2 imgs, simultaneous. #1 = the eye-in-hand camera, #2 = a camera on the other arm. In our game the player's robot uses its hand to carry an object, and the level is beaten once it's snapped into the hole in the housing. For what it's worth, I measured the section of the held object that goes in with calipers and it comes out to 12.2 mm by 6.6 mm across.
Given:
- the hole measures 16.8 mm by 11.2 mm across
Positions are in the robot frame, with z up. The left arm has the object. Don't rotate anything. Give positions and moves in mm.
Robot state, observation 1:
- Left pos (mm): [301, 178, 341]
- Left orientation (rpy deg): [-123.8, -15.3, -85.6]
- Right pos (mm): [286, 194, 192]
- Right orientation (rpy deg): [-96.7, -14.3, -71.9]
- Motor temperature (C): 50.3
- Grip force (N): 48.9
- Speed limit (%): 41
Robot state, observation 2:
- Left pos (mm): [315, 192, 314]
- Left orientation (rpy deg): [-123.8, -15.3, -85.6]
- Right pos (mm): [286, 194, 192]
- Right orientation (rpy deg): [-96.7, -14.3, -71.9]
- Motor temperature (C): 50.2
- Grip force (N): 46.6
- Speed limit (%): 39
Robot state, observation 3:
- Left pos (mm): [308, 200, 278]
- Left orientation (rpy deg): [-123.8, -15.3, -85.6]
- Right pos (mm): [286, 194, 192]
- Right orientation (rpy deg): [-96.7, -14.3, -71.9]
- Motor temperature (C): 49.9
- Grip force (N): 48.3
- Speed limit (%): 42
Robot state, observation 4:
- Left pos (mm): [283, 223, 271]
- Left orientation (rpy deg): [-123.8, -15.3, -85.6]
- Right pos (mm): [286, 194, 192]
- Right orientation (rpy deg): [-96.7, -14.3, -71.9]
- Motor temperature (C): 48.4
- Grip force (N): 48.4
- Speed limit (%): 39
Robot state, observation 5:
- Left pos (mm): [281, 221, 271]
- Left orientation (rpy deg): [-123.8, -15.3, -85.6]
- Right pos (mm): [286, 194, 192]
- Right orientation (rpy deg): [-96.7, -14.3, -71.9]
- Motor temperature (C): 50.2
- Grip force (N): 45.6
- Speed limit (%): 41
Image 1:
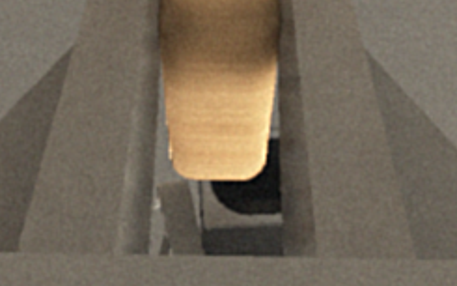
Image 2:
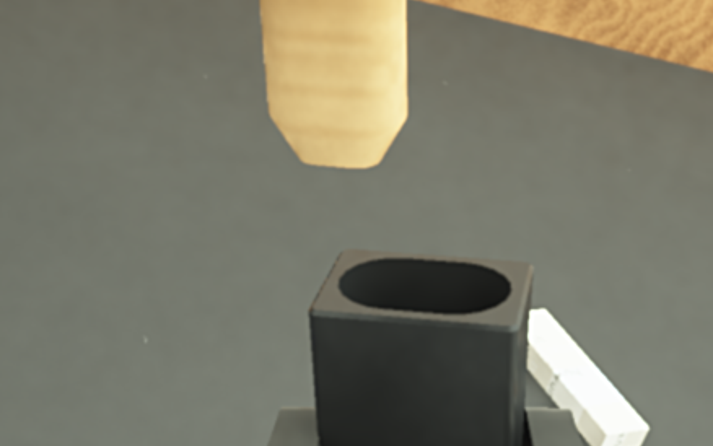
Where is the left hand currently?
[281, 221, 271]

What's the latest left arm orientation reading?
[-123.8, -15.3, -85.6]

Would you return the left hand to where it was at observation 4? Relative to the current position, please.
[2, 2, 0]

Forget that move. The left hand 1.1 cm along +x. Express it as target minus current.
[11, 0, 0]
